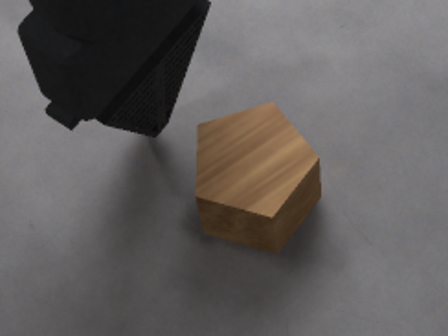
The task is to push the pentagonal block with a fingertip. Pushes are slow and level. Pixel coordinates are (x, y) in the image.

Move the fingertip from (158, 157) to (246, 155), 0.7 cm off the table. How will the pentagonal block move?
It slides, and turns clockwise by about 35° (seen from above).
